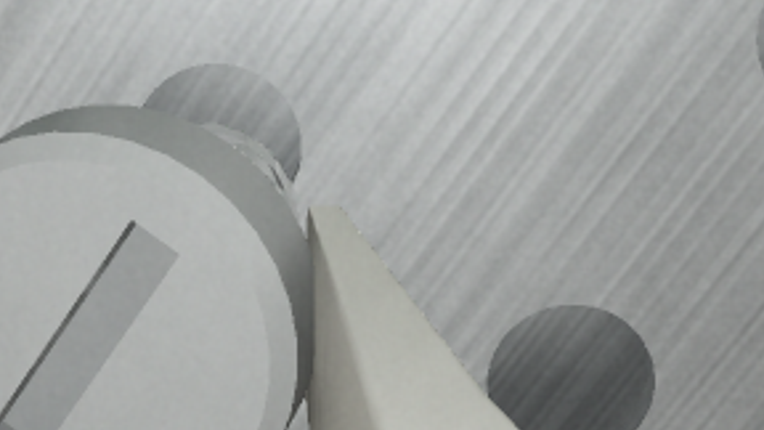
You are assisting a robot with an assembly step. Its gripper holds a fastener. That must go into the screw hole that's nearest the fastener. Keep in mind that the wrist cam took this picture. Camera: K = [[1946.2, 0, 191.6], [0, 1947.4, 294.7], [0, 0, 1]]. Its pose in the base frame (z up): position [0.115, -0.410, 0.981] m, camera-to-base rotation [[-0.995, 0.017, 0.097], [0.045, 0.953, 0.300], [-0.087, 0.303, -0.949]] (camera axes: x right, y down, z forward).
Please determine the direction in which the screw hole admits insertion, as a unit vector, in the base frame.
[0.00, 0.00, -1.00]

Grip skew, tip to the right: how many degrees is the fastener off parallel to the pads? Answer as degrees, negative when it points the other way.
14

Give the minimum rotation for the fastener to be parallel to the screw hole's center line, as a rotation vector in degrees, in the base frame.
[-1, -9, 0]

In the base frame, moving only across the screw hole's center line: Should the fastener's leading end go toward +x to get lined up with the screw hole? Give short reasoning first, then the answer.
Move to the right ≈ -1.2 mm, along [-1.00, 0.05, 0.00]
Move toward the bottom of the picture ≈ -0.2 mm, along [0.05, 1.00, 0.00]
x: -1.2 × -1.0 + -0.2 × 0.05 = 1.2 mm
Answer: yes

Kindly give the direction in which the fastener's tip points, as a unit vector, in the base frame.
[-0.15, 0.02, -0.99]

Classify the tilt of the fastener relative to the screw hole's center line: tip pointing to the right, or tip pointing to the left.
right

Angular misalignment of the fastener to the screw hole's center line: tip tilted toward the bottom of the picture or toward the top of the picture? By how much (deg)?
1° down

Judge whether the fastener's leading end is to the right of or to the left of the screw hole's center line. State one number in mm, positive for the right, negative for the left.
1.2

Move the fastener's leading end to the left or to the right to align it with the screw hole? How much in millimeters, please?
1.2 mm left

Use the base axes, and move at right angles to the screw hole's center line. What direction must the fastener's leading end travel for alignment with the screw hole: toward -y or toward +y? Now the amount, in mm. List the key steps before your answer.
Move to the right ≈ -1.2 mm, along [-1.00, 0.05, 0.00]
Move toward the bottom of the picture ≈ -0.2 mm, along [0.05, 1.00, 0.00]
y: -1.2 × 0.05 + -0.2 × 1.0 = -0.3 mm
Answer: 0.3 mm -y

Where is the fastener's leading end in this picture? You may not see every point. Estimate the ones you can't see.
[211, 208]

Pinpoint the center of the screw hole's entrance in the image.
[216, 147]

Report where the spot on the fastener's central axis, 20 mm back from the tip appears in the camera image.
[154, 269]

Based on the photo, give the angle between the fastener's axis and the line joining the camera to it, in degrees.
19

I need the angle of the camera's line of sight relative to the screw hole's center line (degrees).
14

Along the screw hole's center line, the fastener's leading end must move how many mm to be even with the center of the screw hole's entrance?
Can't tell exactly from nearly end-on: probably 6 to 26 mm. A look from the side would settle it.

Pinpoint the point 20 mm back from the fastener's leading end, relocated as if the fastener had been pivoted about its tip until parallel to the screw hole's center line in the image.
[192, 274]

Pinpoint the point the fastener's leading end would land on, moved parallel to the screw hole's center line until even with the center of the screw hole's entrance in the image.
[229, 149]
